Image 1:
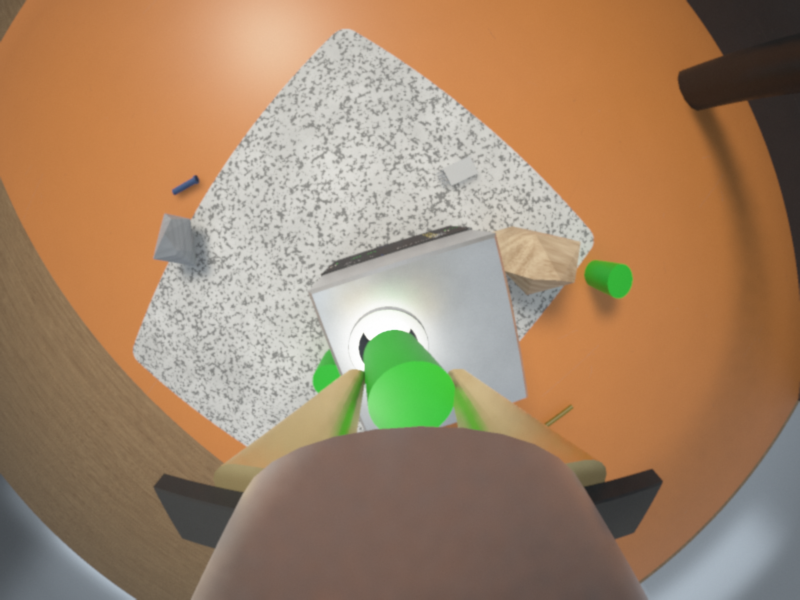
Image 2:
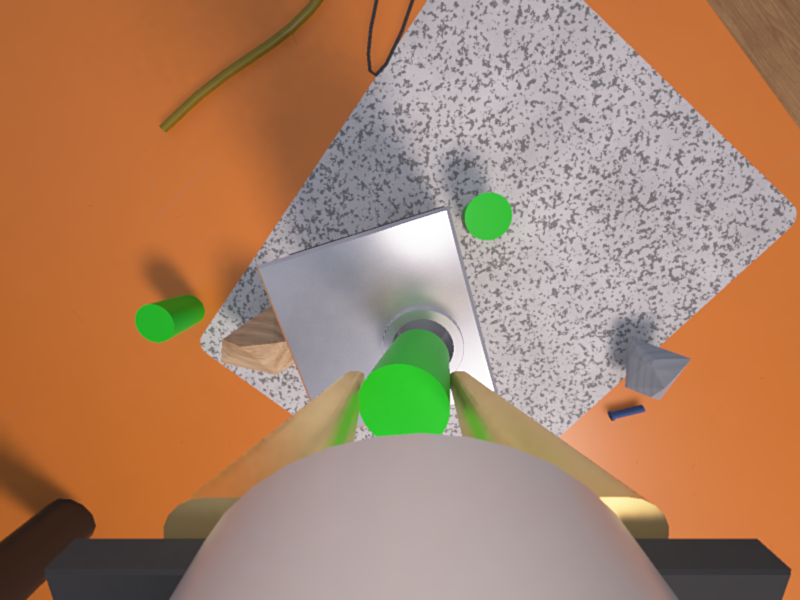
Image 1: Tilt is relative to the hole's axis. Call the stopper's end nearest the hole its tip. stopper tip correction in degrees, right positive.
7

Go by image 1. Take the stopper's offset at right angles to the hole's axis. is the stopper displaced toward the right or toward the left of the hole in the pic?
toward the right
